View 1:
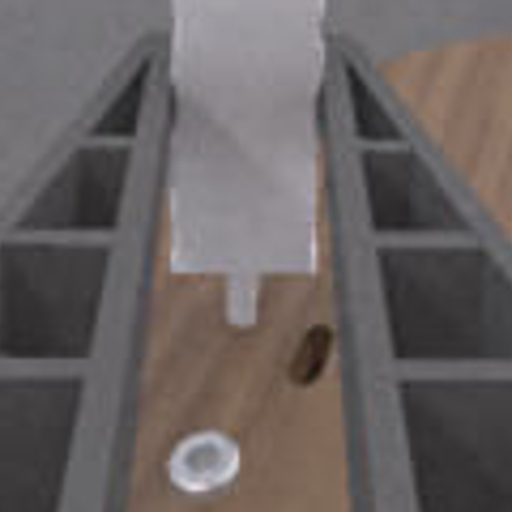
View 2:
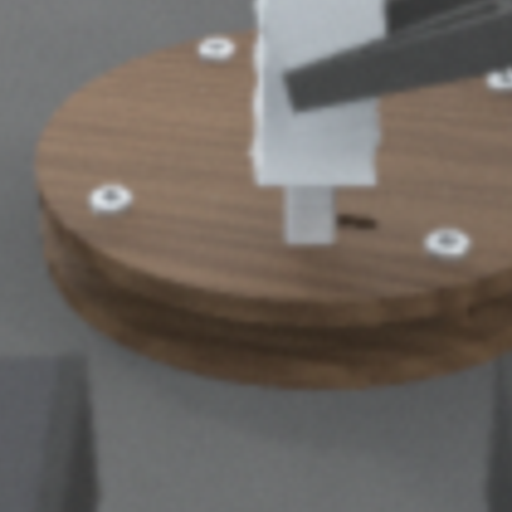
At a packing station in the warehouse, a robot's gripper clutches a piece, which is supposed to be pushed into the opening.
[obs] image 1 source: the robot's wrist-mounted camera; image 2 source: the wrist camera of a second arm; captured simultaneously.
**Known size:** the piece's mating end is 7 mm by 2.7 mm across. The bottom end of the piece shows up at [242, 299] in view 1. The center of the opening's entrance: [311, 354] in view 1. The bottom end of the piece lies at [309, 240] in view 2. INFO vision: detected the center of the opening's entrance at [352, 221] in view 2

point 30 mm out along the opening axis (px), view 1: [272, 72]
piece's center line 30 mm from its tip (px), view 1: [247, 34]
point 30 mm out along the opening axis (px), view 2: [355, 25]
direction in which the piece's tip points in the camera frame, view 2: [-0.04, 0.90, 0.43]
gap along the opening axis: 1 mm
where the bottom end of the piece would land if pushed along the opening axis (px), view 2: [309, 247]
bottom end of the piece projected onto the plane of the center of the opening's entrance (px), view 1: [243, 309]

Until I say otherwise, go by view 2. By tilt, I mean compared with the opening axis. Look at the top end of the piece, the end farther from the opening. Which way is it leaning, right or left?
Right

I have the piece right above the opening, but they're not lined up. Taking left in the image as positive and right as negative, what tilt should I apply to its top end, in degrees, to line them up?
2.3°

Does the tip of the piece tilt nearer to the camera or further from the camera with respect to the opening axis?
nearer

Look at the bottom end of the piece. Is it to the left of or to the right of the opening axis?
left

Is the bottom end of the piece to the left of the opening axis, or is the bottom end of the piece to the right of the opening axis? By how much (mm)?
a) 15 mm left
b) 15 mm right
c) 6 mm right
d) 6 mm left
d

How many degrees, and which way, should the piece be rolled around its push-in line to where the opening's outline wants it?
19.6° clockwise.

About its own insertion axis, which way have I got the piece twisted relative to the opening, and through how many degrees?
Counterclockwise, through 19.6 degrees.

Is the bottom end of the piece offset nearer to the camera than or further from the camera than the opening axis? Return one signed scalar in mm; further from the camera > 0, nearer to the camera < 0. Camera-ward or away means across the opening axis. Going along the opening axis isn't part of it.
-7

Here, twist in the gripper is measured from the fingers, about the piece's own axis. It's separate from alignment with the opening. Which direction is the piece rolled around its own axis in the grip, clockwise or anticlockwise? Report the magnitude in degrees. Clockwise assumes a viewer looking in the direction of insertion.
0.0°

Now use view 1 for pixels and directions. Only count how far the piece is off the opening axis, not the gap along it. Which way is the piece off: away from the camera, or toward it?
away

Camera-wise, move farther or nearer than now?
Nearer
